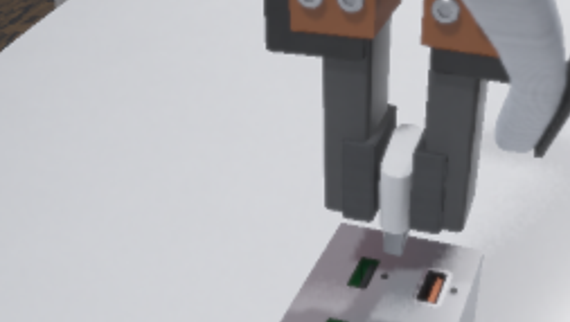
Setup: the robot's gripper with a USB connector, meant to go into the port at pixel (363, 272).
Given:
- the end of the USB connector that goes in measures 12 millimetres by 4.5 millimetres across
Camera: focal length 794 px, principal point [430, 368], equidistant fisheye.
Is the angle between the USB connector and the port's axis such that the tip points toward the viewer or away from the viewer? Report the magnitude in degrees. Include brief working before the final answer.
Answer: If it were straight, the USB connector would be seen about 55° from end-on
It's seen about 35° from end-on
Its top leans 55 - 35 = 20° toward the viewer, so its tip points away from the viewer
=> away, 20 degrees
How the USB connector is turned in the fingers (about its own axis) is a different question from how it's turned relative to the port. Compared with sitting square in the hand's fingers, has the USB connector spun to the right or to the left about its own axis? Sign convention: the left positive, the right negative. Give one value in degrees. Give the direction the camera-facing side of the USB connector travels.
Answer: 1
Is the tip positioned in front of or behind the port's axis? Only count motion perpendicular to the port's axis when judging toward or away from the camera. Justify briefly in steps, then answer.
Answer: Tip at [398, 235], port at [363, 272]
Gap along the axis ≈ 7.0 mm
Pushed straight in, it lands at [397, 258]
Its miss has a component of 15.5 px away from the viewer
Scale that way ≈ 2.38 px/mm
Offset = 15.5 / 2.38 = 6.5 mm
=> behind
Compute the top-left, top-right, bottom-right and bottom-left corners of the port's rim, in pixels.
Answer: [361, 256], [381, 260], [366, 289], [345, 285]
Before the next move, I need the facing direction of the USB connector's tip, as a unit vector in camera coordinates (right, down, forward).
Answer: [-0.06, 0.43, 0.90]
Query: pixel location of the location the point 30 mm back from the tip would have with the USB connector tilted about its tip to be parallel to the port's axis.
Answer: [404, 129]
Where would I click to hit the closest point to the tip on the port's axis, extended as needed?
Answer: [364, 250]
